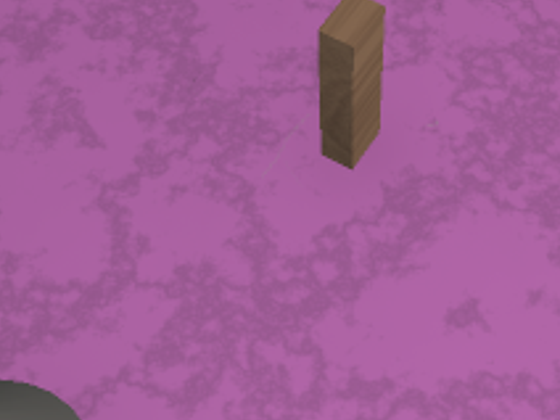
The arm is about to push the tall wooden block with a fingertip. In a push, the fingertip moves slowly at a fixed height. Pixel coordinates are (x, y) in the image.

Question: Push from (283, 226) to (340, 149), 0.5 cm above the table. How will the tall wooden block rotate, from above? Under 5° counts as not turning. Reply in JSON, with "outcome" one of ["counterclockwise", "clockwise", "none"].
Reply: {"outcome": "none"}
